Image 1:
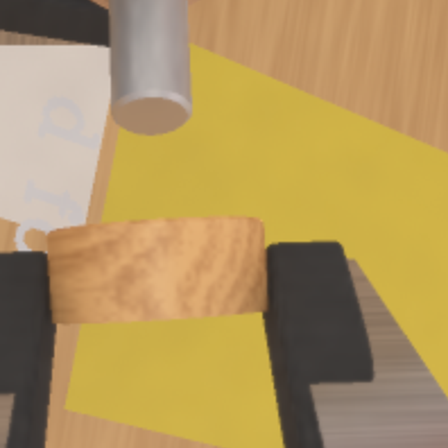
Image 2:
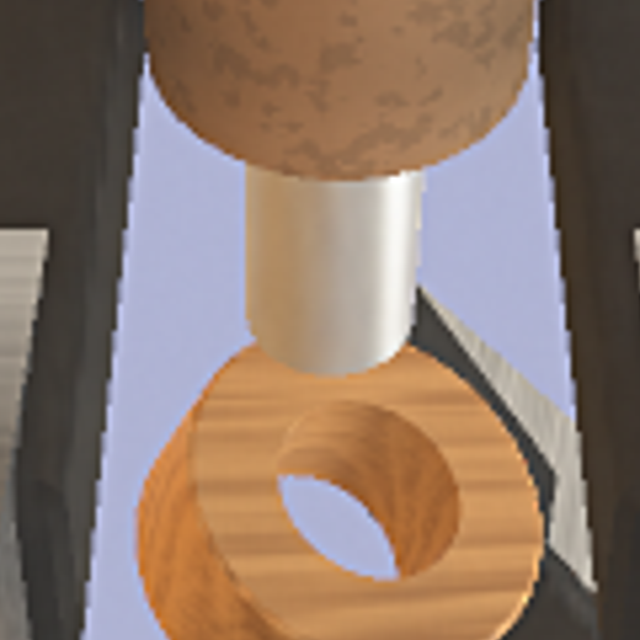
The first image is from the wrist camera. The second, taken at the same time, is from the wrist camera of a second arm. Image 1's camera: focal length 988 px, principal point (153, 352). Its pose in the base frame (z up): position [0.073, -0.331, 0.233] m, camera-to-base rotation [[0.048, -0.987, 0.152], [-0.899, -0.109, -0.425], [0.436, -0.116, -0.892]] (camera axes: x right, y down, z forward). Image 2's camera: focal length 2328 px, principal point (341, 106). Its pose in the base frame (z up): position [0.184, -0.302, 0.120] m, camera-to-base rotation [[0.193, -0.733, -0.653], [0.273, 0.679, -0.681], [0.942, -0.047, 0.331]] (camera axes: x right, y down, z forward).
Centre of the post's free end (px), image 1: (151, 116)
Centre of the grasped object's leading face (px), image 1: (154, 226)
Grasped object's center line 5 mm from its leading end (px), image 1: (158, 283)
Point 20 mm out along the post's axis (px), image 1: (158, 319)
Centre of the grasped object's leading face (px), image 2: (370, 487)
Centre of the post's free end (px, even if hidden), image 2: (329, 316)
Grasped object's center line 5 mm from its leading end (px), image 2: (331, 534)
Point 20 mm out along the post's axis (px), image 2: (321, 571)
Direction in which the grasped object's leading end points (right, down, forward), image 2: [0.38, -0.59, -0.71]
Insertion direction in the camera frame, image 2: [0.02, -0.71, -0.70]
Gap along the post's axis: 12.2 mm
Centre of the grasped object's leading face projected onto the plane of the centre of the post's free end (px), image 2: (379, 325)
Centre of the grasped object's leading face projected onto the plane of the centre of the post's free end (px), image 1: (150, 103)
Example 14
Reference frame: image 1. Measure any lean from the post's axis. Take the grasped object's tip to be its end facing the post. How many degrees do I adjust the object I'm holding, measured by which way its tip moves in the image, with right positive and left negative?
2°
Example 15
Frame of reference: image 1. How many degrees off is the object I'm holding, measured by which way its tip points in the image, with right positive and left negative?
-2°
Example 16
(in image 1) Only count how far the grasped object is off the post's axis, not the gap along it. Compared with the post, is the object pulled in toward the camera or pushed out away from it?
Pulled in
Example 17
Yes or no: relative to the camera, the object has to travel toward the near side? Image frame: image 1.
No
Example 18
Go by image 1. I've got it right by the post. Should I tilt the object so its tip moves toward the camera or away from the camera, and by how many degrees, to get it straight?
Tip away from the camera, 22°
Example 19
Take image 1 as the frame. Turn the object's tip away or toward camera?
away
